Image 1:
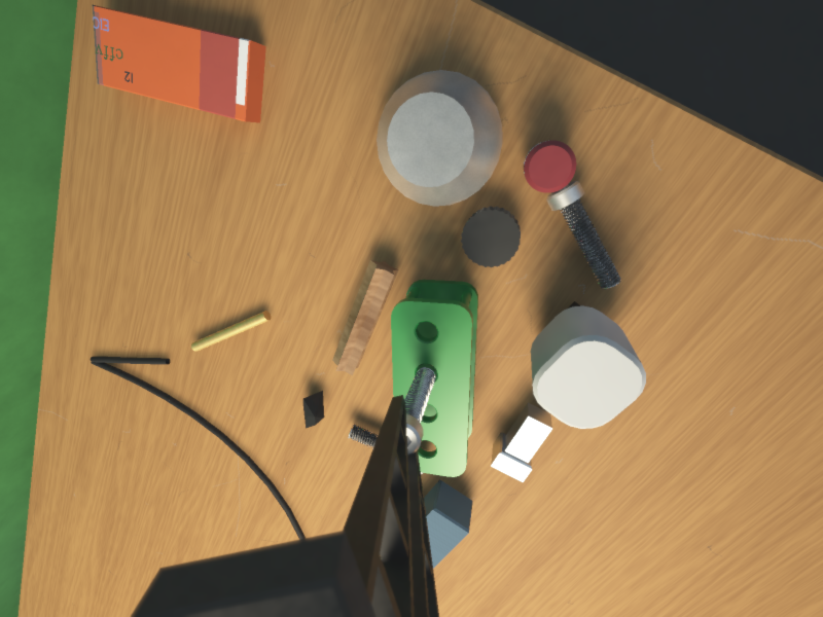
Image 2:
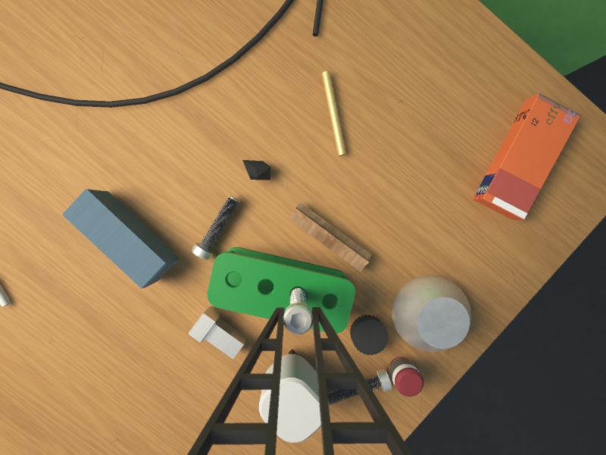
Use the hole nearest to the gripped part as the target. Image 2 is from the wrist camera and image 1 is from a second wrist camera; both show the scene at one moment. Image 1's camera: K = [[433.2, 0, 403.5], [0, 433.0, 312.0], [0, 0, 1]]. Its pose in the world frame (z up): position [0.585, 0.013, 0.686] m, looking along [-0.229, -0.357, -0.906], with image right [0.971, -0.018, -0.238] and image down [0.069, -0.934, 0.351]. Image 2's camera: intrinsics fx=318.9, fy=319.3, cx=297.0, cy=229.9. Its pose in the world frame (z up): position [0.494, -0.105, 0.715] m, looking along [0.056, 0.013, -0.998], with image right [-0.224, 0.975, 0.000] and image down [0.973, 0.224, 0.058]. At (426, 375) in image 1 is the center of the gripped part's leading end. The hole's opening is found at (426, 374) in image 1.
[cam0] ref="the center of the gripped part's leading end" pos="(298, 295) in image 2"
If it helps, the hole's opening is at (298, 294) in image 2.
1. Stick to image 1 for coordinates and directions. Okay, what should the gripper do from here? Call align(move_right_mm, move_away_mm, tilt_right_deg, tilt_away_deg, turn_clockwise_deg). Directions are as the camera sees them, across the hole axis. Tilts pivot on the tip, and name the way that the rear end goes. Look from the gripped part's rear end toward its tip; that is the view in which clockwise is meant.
align(-0.2, -0.2, 0, 0, 0)
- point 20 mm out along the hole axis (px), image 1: (417, 395)
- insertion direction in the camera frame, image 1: [0.24, -0.35, 0.91]
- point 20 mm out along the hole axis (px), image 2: (298, 302)
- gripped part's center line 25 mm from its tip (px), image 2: (298, 305)
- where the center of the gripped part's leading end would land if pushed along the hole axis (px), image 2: (298, 294)
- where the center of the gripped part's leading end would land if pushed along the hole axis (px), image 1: (426, 374)
